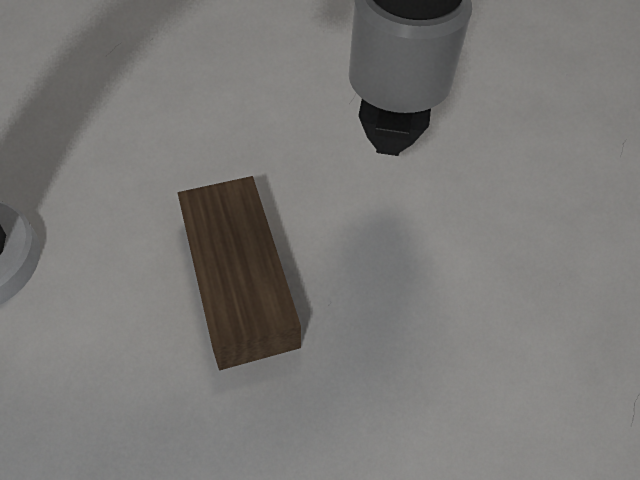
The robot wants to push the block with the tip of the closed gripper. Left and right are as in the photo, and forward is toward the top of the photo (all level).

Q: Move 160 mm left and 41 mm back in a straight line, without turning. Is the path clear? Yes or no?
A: Yes
